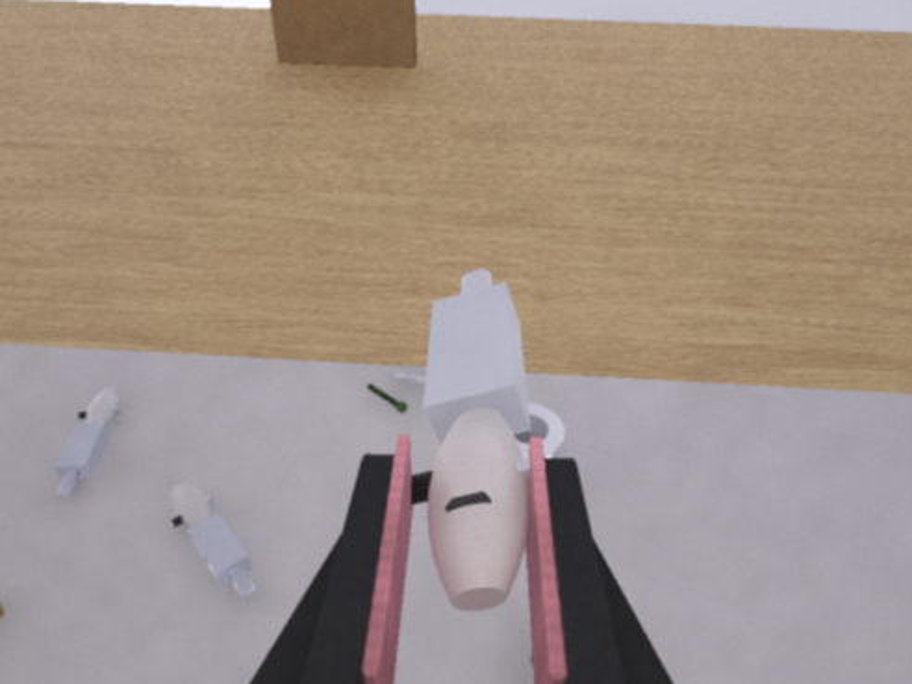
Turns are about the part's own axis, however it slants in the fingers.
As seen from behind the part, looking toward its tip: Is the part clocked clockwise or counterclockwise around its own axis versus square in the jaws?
Counterclockwise

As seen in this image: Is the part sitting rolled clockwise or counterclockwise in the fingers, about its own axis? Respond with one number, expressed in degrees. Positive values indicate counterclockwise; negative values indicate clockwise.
19
